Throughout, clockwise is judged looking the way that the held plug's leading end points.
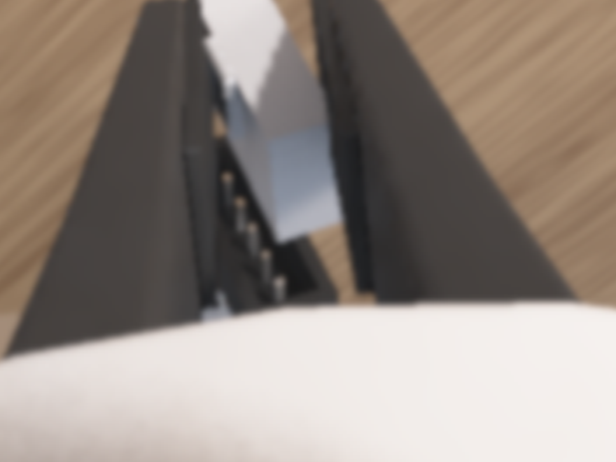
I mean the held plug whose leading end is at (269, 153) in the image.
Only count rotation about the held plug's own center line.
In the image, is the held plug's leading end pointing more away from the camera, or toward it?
away
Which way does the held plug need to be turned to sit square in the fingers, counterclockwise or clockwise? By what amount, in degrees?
15 deg clockwise
